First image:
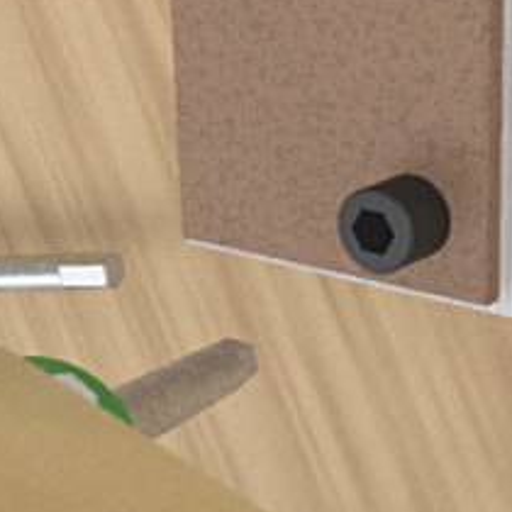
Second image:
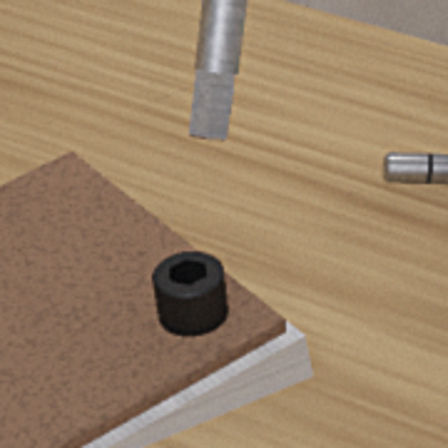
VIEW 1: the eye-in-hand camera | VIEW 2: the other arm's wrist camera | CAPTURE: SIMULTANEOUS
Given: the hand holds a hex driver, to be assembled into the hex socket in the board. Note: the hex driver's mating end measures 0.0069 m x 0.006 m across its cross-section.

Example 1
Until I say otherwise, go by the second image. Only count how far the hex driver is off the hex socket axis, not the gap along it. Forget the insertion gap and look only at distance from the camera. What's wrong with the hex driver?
Too close to the camera.
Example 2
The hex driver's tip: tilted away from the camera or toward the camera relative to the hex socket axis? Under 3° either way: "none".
toward
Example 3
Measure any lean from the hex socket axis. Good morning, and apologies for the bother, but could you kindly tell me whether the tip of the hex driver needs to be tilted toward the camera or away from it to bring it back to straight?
Away
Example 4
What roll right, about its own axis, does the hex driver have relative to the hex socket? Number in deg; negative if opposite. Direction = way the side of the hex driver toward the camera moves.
-10
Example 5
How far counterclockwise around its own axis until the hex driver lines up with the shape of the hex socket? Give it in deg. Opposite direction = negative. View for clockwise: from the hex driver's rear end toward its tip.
10
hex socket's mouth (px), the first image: (372, 232)
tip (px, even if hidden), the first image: (235, 361)
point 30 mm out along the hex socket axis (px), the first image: (232, 289)
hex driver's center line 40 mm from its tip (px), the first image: (150, 405)
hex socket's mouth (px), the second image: (187, 272)
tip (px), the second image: (207, 138)
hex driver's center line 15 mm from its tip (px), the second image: (220, 37)
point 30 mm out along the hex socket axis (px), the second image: (167, 122)
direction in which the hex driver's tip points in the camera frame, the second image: [-0.12, 0.92, 0.37]
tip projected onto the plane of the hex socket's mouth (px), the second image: (225, 295)
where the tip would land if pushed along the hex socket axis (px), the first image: (380, 297)
